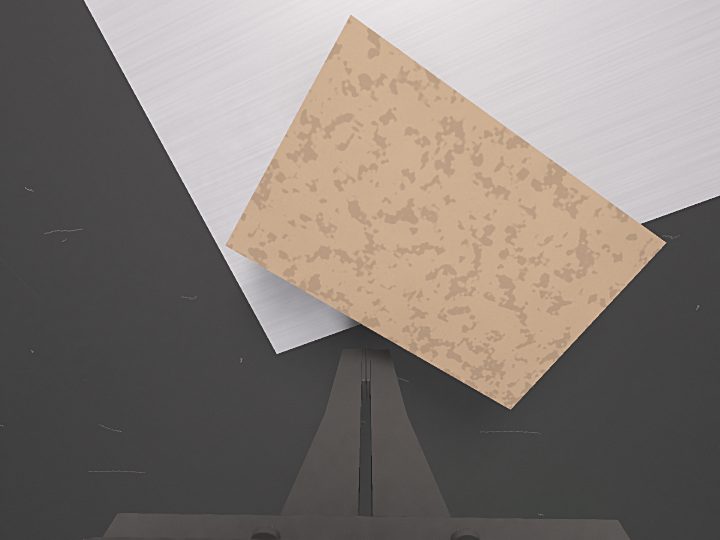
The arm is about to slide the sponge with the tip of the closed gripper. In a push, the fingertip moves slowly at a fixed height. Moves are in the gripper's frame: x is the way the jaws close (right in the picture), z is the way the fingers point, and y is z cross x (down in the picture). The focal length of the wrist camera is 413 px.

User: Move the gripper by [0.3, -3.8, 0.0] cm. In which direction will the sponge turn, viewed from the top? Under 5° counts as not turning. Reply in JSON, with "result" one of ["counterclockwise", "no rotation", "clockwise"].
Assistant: {"result": "clockwise"}

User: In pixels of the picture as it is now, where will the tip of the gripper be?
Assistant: [375, 253]

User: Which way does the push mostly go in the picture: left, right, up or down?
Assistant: up
